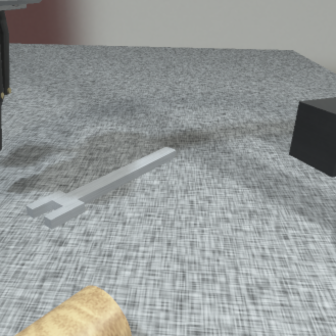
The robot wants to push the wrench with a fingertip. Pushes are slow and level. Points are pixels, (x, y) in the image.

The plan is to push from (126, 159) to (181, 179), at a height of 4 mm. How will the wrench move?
It slides, and turns clockwise by about 35° (seen from above).
